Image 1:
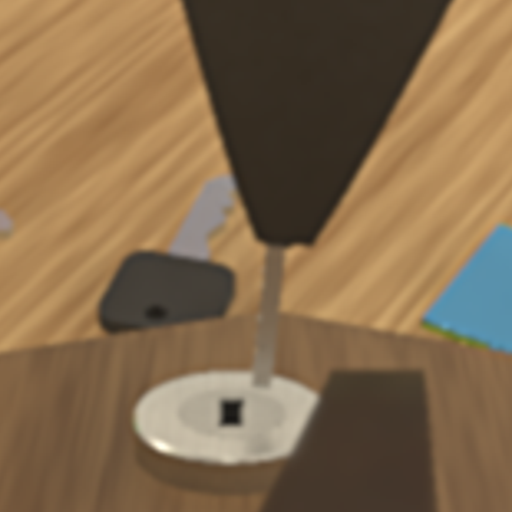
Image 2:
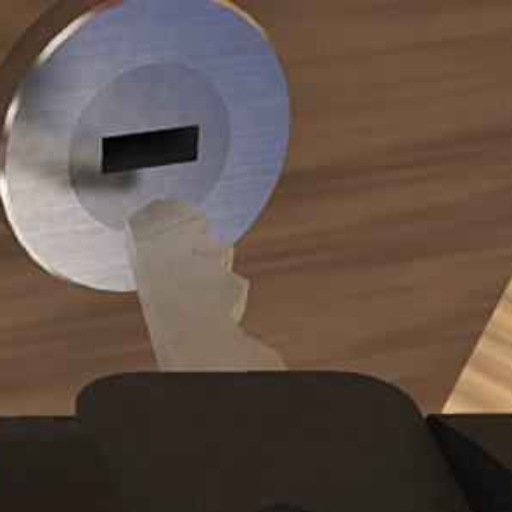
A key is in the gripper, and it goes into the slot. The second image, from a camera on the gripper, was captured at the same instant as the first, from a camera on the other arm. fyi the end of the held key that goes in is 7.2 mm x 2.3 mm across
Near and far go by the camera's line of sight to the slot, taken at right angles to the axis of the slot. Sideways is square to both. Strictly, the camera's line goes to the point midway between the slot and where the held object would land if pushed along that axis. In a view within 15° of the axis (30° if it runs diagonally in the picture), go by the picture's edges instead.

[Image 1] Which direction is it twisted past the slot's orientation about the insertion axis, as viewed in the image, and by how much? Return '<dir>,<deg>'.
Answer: clockwise,2
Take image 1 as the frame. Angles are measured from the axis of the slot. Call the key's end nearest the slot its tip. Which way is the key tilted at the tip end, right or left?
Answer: Left
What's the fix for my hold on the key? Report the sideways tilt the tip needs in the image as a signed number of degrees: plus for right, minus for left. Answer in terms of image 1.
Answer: 4°
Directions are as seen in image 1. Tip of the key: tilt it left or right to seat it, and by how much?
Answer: Right by 4°
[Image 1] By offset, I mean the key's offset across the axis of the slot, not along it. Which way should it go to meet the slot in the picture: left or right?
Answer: Left
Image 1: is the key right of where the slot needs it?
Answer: yes
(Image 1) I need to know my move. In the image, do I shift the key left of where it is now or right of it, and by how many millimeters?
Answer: Left of it, 4 mm
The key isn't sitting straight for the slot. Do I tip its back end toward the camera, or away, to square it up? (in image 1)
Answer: Away
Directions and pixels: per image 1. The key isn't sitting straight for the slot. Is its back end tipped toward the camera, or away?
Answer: Toward
